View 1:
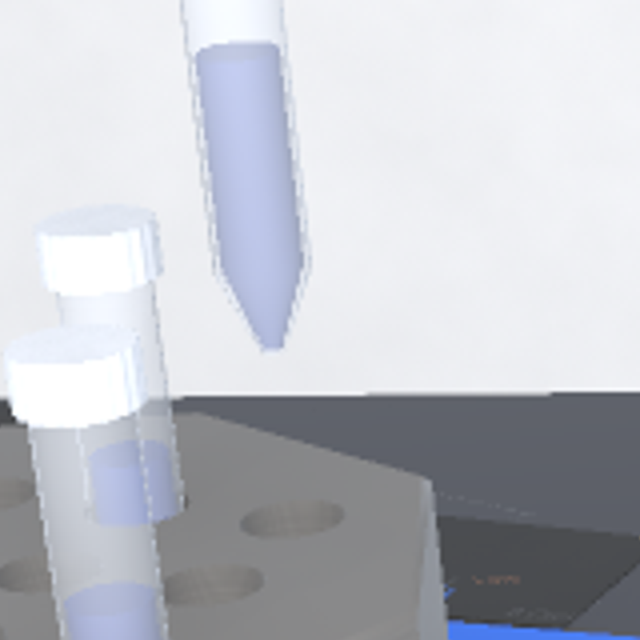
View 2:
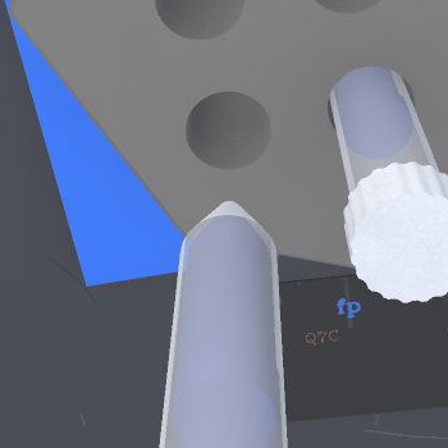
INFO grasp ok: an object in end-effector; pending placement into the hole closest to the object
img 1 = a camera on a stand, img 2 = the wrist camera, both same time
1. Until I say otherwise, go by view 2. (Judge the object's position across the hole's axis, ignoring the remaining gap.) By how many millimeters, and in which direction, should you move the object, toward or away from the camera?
1 mm toward the camera

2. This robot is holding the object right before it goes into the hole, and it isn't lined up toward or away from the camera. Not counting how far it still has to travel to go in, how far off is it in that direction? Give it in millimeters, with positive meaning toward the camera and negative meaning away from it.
-1 mm
